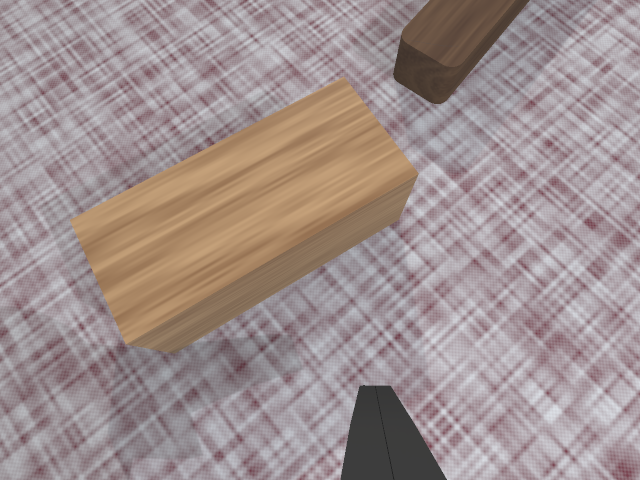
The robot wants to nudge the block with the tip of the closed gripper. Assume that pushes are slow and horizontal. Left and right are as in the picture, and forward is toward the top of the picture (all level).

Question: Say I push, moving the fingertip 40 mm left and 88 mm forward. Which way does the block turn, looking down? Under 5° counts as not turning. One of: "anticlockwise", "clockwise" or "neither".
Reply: anticlockwise

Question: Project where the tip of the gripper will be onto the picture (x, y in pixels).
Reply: (248, 126)
